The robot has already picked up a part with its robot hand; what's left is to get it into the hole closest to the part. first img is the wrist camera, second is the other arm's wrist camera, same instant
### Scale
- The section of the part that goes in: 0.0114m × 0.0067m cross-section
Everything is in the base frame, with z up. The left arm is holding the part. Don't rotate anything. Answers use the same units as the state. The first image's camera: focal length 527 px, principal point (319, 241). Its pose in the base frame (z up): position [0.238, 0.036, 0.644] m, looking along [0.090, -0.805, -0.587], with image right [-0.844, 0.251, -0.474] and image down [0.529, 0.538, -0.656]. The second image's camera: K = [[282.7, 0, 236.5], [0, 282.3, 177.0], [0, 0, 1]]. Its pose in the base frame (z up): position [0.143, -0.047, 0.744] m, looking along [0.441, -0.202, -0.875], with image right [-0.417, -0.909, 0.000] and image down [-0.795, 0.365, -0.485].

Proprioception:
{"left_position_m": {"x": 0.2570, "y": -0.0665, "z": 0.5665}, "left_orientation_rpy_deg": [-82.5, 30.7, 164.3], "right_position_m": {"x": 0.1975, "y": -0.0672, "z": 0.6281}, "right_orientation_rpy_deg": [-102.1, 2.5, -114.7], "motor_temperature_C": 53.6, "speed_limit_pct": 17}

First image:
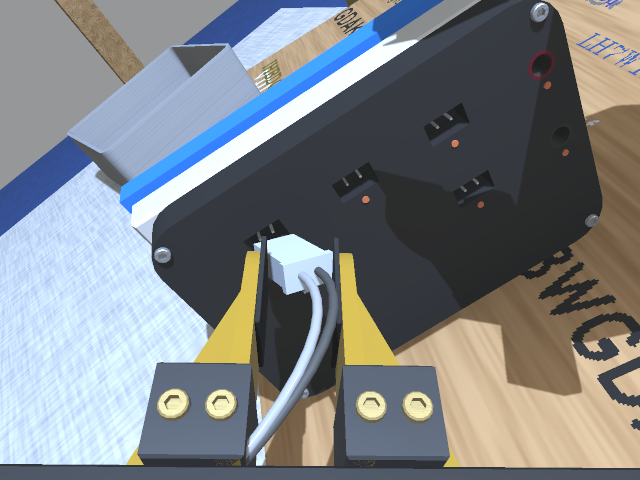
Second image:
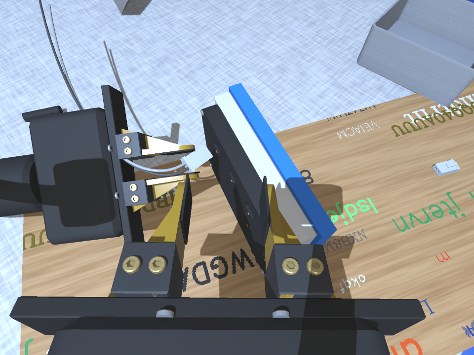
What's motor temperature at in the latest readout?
53.6 C
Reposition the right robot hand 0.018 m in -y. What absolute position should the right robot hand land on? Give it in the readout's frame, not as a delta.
{"x": 0.1975, "y": -0.0852, "z": 0.6281}
